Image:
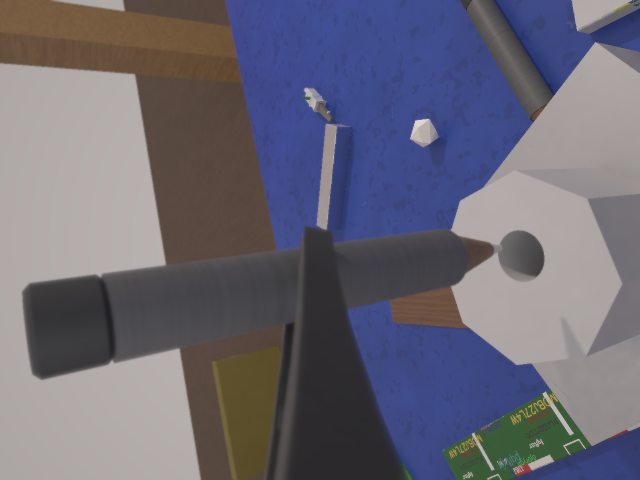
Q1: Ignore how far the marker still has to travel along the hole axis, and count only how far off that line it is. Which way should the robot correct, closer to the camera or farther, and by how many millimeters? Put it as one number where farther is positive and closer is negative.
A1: +6 mm

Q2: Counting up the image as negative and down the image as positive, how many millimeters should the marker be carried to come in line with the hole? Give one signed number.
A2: +3 mm
